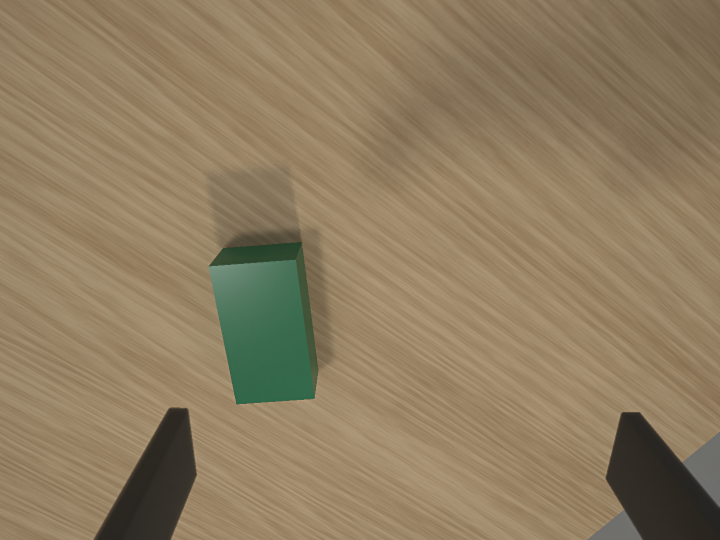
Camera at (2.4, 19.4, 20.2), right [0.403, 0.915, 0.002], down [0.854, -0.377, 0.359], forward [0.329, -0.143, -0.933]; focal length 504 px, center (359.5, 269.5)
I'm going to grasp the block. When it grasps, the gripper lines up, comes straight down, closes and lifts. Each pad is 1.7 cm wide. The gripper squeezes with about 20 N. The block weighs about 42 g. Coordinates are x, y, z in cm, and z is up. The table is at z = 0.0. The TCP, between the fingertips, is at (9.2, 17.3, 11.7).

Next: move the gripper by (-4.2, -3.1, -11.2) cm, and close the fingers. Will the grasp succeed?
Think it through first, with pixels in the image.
Open fingertips: (158, 196) and (376, 199)
Their height above the table: 0.6 cm
Way in: clear.
Between the pads: nothing. They close 1.1 cm to the side of it.
Answer: No.

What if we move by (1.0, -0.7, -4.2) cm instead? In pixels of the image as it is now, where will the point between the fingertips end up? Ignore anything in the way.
(380, 377)

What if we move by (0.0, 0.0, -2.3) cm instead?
(395, 379)

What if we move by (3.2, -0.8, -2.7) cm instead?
(410, 471)

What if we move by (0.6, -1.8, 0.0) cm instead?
(335, 491)
